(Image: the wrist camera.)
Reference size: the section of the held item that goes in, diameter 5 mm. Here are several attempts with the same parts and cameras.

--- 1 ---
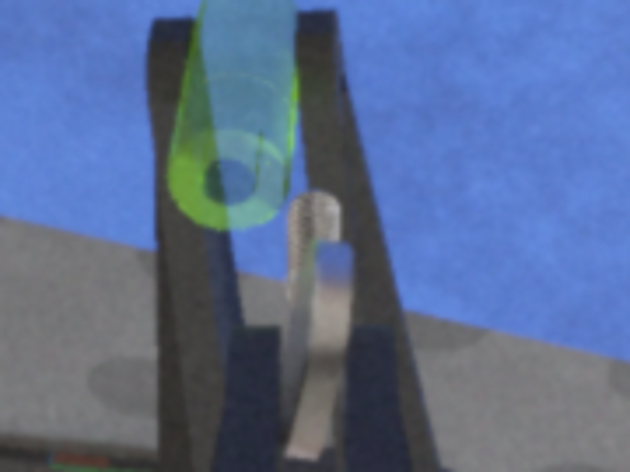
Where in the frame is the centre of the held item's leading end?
(313, 210)
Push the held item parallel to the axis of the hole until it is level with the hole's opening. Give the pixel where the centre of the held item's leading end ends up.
(313, 208)

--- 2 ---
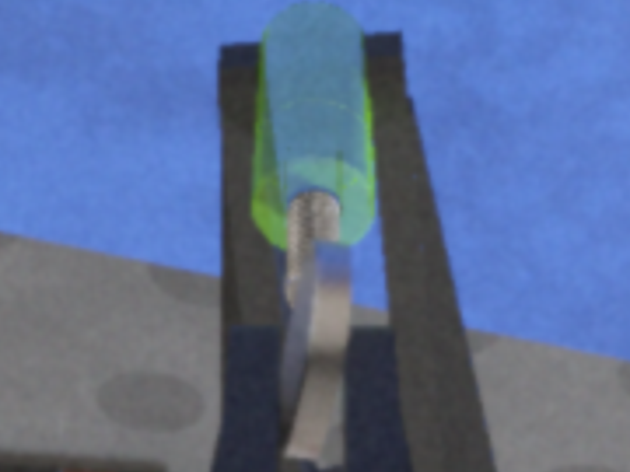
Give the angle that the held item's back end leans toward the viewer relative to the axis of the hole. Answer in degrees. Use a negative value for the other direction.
0
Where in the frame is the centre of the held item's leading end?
(313, 210)
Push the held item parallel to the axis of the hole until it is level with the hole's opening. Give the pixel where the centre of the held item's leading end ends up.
(313, 209)

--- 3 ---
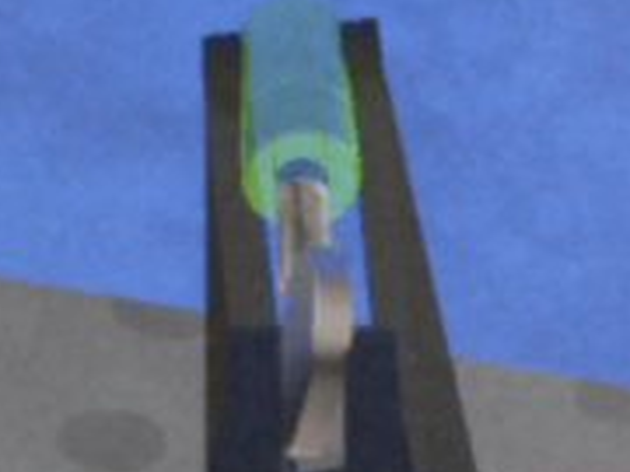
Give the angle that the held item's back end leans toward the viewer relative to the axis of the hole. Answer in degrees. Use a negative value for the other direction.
-9
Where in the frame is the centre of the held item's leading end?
(300, 194)
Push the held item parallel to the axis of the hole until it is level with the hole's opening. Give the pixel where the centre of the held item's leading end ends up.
(297, 149)

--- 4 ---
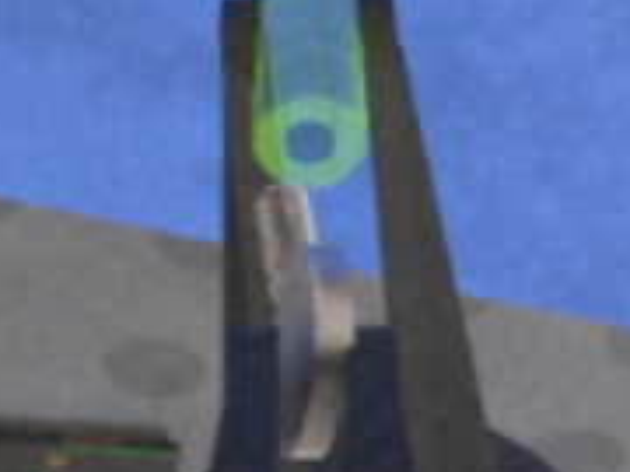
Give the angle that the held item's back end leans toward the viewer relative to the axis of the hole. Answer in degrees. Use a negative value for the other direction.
-4
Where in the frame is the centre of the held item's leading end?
(280, 201)
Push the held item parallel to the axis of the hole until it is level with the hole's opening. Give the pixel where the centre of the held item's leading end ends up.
(283, 119)

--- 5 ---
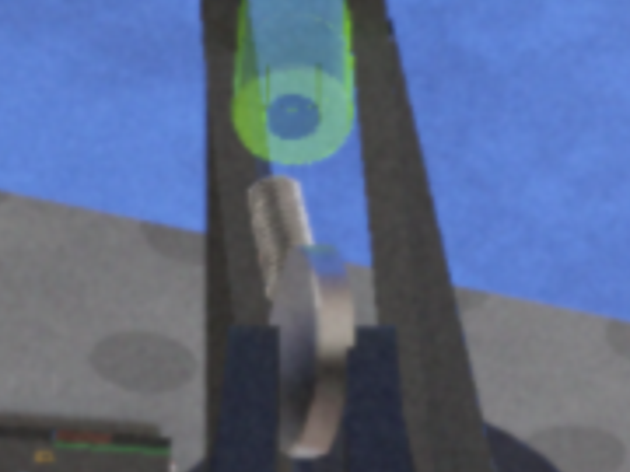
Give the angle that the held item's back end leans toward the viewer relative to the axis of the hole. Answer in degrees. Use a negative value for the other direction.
-9
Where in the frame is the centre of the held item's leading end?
(273, 192)
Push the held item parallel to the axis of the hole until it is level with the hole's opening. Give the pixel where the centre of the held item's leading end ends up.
(275, 147)

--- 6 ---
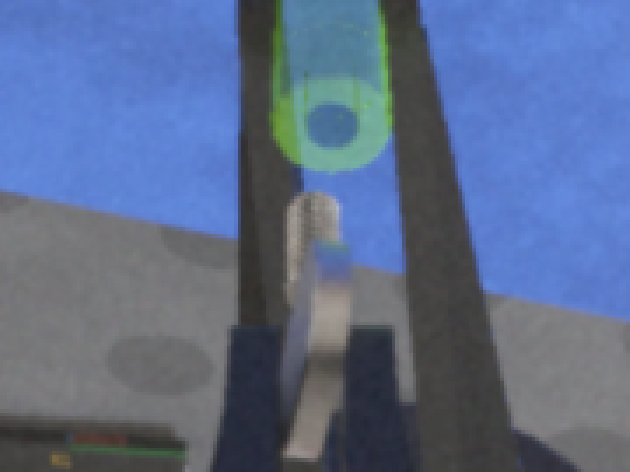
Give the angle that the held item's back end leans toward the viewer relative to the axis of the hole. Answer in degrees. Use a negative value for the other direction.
0
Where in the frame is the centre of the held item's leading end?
(313, 210)
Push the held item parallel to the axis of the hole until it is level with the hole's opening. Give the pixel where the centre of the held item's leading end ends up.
(313, 164)

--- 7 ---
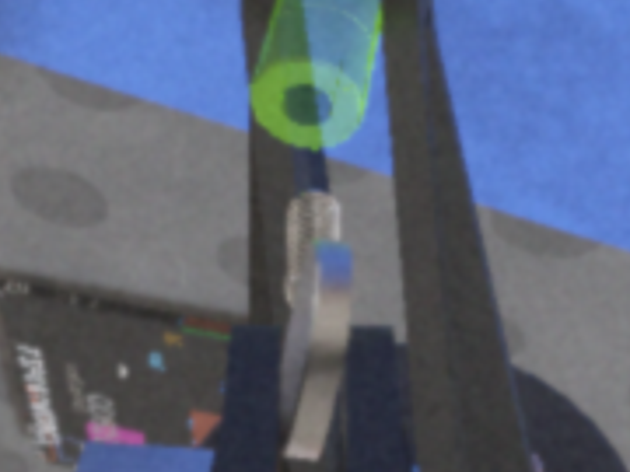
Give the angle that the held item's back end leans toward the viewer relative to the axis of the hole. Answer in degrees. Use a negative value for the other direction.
6
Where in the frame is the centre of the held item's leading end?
(313, 210)
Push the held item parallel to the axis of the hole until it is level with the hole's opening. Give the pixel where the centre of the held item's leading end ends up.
(332, 123)

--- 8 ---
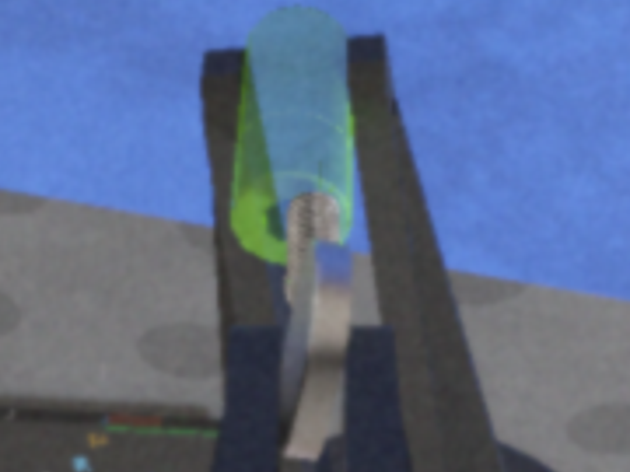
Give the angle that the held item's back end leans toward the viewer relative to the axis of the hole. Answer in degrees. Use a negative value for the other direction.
3
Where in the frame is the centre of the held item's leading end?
(313, 210)
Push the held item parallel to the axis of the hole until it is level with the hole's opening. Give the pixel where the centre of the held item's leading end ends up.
(313, 199)
